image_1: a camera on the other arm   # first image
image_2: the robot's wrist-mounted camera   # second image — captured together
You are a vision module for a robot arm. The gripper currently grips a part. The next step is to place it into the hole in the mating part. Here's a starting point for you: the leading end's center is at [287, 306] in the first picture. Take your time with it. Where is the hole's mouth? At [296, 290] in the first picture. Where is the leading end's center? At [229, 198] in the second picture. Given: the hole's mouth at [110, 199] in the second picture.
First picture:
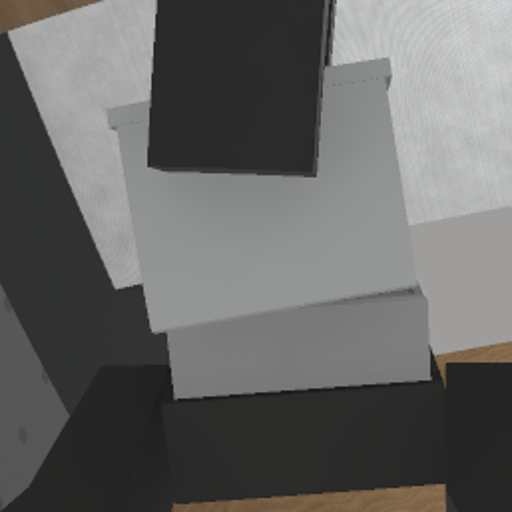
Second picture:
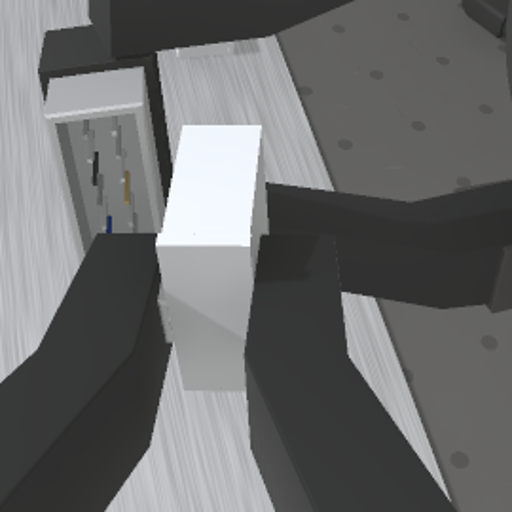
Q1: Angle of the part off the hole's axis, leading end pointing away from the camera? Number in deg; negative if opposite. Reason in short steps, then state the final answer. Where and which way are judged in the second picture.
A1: If it were straight, the part would be seen about 37° from end-on
It's seen about 44° from end-on
Its tail end leans 44 - 37 = 7° away from the camera, so its leading end points towards the camera
Answer: -7

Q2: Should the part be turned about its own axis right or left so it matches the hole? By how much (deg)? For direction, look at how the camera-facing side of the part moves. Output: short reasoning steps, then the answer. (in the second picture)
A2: Across its leading end, its midline runs from [192, 198] to [266, 198]
Matched to the hole, that would run from [193, 198] to [266, 197]
So it's rolled about 1° right
Answer: left, 1 deg

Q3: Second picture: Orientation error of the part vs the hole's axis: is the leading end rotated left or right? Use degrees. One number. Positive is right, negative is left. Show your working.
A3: Leading end at [229, 198]
20 mm back along its center line: [216, 301]
If it were straight, that would be at [241, 288]
The difference has a component of 25.0 px left
At about 7.55 px/mm, that's 25.0 / 7.55 = 3.3 mm
Its tail end leans asin(3.3 / 20) = 9° that way, so its leading end points right
Answer: 9

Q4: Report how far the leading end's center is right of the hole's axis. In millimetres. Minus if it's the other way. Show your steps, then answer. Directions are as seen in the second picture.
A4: Leading end at [229, 198], hole at [110, 199]
Gap along the axis ≈ 2.5 mm
Pushed straight in, it lands at [228, 188]
Its miss has a component of 118.3 px right
Scale that way ≈ 6.73 px/mm
Offset = 118.3 / 6.73 = 17.6 mm
Answer: 17.6

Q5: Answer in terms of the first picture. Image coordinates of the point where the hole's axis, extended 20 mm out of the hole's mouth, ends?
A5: [286, 131]

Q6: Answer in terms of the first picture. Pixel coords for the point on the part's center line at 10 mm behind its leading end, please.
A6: [271, 215]

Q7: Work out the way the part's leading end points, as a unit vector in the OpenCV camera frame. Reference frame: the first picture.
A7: [0.15, 0.97, 0.20]

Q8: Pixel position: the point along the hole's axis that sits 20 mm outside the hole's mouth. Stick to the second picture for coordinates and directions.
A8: [108, 289]

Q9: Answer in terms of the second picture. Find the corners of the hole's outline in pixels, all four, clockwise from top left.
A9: [55, 123], [135, 113], [161, 267], [90, 276]

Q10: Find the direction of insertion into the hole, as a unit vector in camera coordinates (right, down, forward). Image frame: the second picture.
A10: [-0.16, -0.68, 0.72]

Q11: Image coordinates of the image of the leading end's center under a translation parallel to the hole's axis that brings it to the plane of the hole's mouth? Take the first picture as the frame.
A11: [288, 328]

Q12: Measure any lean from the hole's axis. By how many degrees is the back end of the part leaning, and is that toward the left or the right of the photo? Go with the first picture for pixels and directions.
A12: 6°, toward the left.

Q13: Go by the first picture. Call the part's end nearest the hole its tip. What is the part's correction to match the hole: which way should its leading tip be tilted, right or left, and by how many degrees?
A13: Left, 6 degrees
